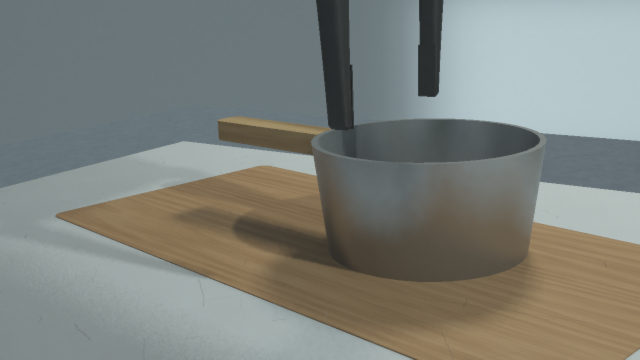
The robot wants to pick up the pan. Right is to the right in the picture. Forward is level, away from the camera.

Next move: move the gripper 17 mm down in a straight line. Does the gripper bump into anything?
No.
